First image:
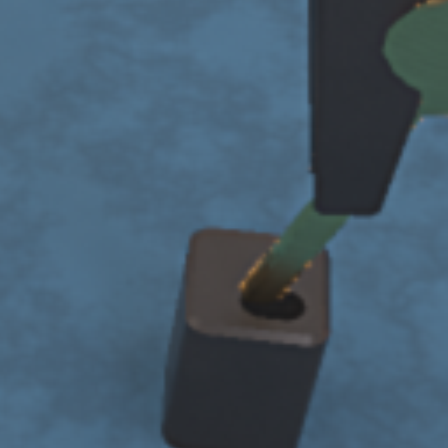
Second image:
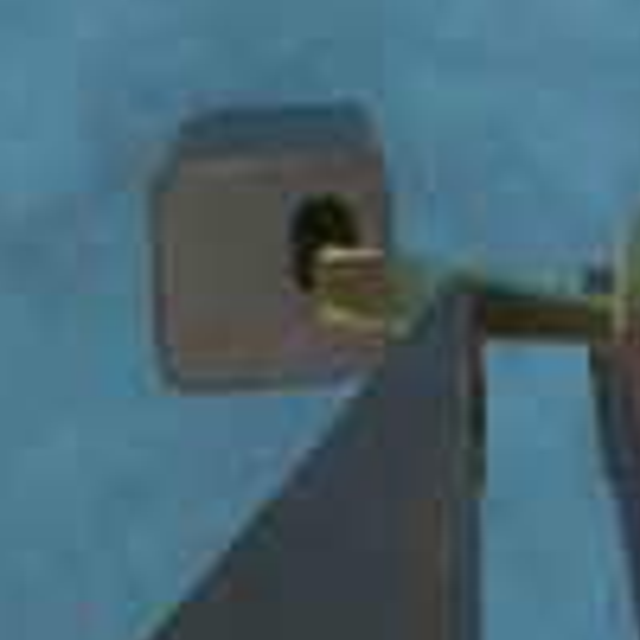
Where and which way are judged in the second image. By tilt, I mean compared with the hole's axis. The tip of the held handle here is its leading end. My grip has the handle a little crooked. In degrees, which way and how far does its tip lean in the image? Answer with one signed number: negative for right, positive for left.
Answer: 18°

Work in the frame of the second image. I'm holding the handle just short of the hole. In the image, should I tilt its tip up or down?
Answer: Up

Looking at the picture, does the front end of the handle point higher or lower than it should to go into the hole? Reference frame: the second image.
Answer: lower

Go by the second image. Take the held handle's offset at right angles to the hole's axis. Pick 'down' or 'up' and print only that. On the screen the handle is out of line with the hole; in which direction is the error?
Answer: down
